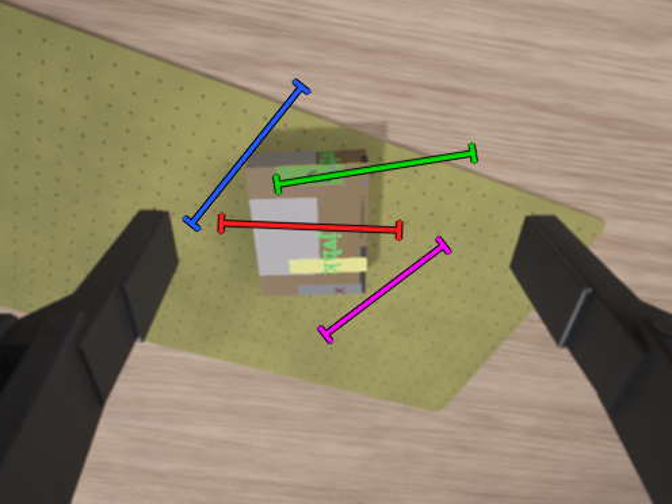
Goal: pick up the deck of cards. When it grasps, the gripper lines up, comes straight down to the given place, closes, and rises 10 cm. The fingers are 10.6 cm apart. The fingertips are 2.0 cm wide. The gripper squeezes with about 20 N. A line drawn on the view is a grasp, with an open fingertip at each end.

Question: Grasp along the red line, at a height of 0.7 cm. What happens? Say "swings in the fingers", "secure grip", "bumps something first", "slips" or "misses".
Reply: secure grip
